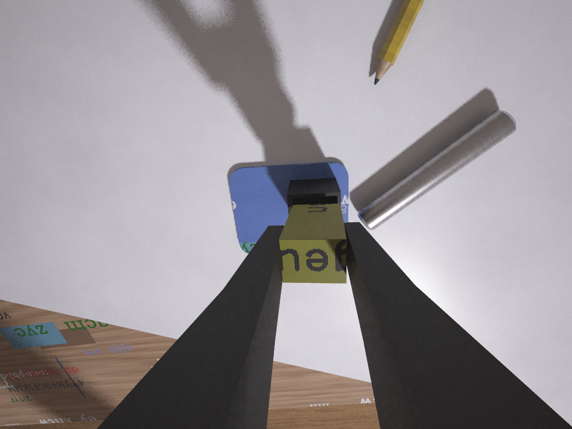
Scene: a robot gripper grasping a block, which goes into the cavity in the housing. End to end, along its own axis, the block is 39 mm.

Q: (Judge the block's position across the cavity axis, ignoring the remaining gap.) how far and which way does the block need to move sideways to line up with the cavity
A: 1 mm left
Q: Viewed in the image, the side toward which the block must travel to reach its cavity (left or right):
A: Left
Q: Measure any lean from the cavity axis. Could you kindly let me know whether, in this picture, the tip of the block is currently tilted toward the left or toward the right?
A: The tip is tilted toward the right.
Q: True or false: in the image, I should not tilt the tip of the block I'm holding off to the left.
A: False
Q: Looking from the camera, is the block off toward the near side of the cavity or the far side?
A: Near side
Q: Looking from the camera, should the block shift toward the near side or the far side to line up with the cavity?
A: Far side
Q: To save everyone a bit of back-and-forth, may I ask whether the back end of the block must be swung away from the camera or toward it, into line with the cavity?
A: Away
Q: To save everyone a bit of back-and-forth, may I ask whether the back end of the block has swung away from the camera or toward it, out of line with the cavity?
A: Toward
